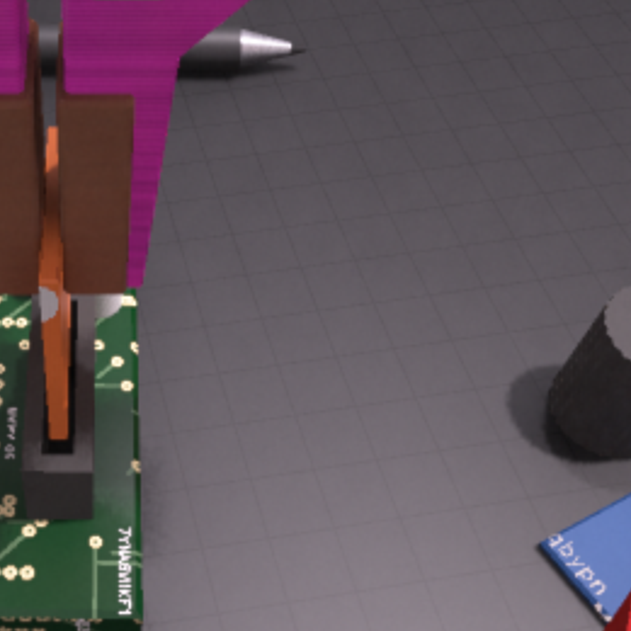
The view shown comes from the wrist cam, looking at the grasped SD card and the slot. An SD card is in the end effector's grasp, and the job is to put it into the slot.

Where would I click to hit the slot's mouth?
(60, 372)
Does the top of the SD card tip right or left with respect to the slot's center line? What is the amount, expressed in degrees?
0 degrees
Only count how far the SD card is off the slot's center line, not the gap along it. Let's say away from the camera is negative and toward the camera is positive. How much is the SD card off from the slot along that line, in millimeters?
-1.1 mm
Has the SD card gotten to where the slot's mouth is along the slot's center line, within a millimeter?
Yes
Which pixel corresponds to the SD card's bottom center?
(61, 365)
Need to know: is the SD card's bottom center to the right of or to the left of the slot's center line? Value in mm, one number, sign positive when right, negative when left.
0.1
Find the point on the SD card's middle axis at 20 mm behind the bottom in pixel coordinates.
(56, 270)
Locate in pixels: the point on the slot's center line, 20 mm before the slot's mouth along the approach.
(55, 277)
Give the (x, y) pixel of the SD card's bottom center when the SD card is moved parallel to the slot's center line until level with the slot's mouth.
(61, 366)
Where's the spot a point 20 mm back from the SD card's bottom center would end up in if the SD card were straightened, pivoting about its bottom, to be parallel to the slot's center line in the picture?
(56, 270)
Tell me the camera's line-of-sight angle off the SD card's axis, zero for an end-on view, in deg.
36 degrees
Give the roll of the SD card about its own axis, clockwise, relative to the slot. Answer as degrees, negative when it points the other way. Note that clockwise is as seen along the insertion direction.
0
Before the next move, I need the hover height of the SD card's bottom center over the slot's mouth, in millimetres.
0.2 mm
